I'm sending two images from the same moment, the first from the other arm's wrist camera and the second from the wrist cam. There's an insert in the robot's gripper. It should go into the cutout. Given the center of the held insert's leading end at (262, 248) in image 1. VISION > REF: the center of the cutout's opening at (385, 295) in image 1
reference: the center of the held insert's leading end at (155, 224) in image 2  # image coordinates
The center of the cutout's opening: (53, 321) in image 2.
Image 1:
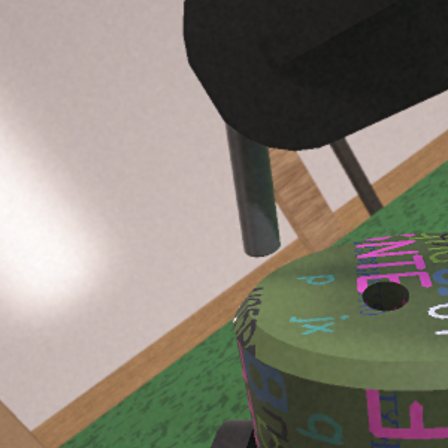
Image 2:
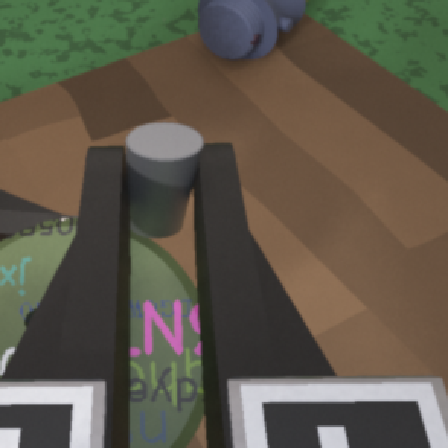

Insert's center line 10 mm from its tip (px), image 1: (251, 167)
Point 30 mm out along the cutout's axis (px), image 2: (15, 285)
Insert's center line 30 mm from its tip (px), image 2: (162, 161)
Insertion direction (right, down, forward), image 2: [0.06, 0.35, 0.94]
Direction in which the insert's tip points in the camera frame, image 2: [0.02, 0.33, 0.94]
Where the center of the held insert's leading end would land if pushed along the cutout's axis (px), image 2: (155, 227)
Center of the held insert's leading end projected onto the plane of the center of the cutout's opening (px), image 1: (264, 260)
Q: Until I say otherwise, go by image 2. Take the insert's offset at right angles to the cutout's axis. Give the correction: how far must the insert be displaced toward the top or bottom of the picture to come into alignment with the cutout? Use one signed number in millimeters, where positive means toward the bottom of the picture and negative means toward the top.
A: +14.9 mm
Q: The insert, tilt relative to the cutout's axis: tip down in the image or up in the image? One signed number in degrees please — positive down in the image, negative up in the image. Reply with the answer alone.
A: -1
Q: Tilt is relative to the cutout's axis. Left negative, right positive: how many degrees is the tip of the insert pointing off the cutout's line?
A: -2°
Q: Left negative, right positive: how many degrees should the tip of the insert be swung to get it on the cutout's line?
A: 2°
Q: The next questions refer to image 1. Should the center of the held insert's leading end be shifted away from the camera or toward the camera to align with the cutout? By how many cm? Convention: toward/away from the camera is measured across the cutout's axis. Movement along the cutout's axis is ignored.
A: Toward, 1.72 cm
